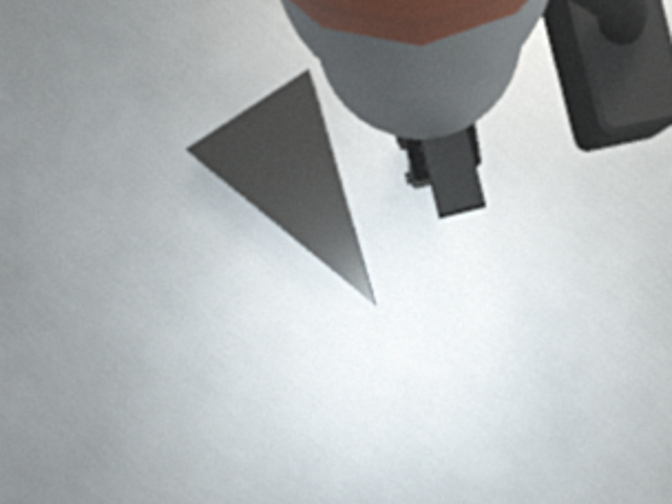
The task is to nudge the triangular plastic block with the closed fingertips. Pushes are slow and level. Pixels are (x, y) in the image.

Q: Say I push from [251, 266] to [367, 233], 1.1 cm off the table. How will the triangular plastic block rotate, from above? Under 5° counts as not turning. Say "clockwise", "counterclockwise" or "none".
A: counterclockwise
